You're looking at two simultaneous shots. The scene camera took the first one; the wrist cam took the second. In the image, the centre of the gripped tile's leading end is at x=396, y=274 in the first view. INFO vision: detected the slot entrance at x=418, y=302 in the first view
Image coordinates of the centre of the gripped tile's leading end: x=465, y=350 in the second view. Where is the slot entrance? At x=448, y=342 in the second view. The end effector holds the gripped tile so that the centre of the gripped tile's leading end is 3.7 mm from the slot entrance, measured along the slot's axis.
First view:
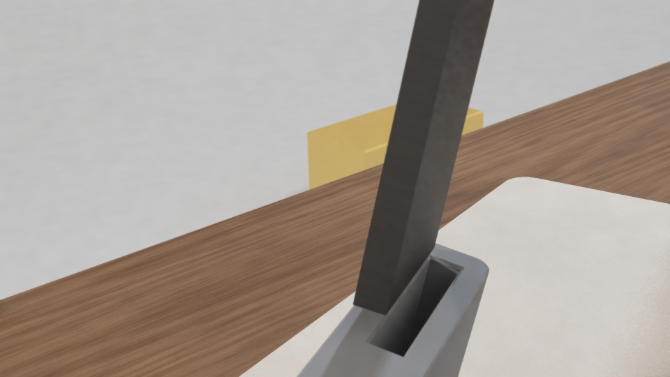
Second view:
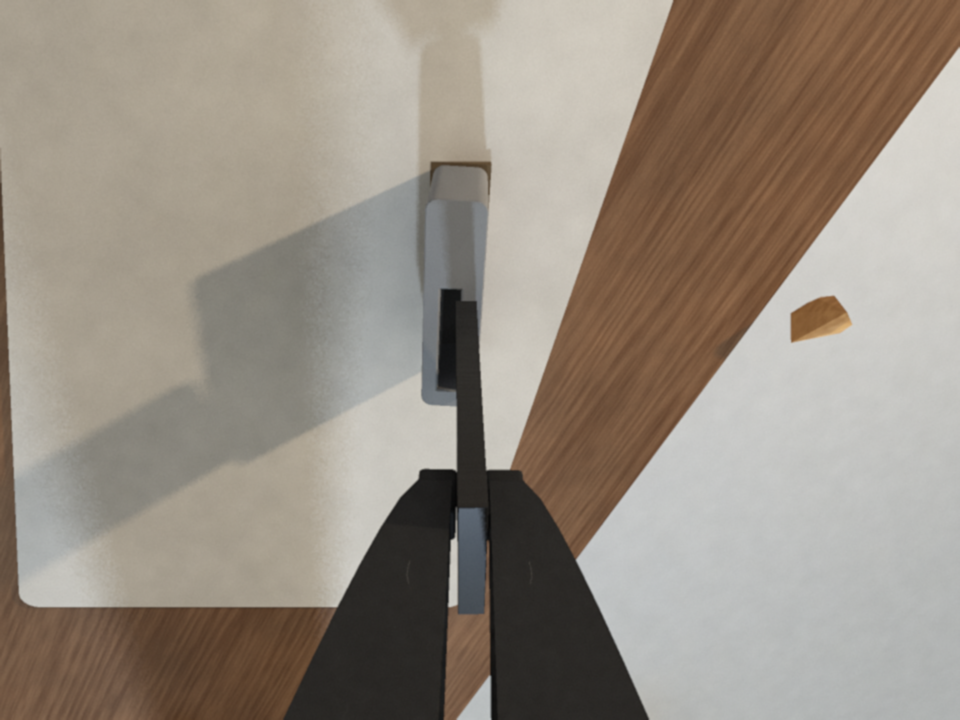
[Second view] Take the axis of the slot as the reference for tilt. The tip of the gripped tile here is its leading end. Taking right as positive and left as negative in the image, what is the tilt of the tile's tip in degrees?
-2.4°
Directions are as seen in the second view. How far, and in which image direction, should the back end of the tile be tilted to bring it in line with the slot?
2.4° to the left
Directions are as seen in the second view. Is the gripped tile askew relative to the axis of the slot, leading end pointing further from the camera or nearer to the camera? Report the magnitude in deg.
nearer, 5.9 degrees
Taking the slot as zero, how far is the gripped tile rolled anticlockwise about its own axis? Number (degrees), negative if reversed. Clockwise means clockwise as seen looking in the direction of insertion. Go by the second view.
2.4
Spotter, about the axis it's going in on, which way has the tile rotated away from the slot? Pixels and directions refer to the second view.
Counterclockwise
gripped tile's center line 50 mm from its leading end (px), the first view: x=450, y=41
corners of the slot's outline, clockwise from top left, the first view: x=431, y=256, x=461, y=267, x=403, y=355, x=369, y=341
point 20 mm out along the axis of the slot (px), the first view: x=440, y=218
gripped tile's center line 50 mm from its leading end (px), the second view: x=468, y=449
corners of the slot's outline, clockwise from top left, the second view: x=440, y=289, x=461, y=290, x=456, y=390, x=436, y=389
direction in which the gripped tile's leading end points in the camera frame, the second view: [-0.03, -0.58, 0.82]
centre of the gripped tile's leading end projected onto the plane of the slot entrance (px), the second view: x=466, y=345
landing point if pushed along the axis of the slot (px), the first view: x=392, y=289
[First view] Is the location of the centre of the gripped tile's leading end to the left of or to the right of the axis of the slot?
left
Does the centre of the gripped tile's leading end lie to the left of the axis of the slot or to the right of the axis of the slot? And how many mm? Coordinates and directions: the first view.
left, 6 mm
